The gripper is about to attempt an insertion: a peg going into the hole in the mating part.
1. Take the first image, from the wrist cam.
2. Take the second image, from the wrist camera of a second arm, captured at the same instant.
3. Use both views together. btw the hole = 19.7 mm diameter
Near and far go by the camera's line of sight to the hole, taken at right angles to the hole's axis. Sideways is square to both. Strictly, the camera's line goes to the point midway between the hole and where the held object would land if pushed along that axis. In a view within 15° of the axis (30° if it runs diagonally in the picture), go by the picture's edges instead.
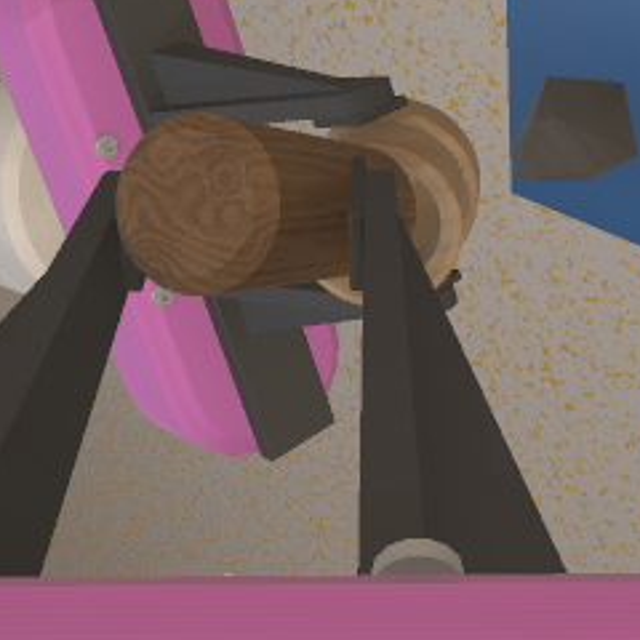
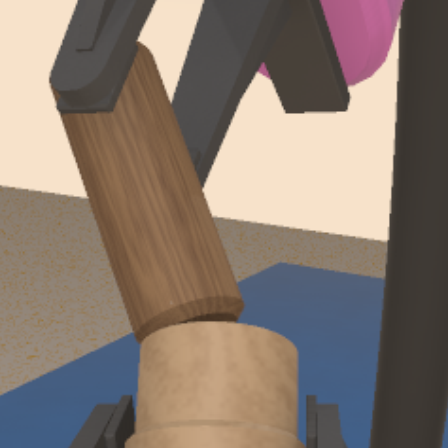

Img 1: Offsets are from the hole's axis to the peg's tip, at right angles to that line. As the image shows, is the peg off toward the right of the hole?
No
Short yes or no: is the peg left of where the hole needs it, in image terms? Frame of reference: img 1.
Yes
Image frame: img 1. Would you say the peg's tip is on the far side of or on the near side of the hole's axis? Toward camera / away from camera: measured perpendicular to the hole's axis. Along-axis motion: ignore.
Near side
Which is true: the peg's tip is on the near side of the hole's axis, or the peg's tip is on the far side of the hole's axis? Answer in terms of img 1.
Near side
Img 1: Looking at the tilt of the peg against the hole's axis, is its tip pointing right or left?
Right
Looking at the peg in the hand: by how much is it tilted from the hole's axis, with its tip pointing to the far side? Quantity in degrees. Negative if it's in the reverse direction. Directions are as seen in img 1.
12
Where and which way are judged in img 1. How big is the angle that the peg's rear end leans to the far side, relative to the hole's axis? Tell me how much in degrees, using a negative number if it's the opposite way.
-12
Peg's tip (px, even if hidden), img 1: (358, 210)
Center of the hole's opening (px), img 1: (376, 228)
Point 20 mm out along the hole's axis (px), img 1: (356, 275)
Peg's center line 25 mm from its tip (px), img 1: (294, 207)
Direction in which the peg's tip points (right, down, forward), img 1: [0.32, 0.03, 0.95]
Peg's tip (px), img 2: (194, 333)
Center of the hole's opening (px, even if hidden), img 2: (220, 351)
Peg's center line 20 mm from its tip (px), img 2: (157, 229)
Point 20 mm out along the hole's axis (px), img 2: (223, 245)
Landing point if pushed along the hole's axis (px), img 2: (193, 348)
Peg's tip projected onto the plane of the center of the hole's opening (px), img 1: (361, 204)
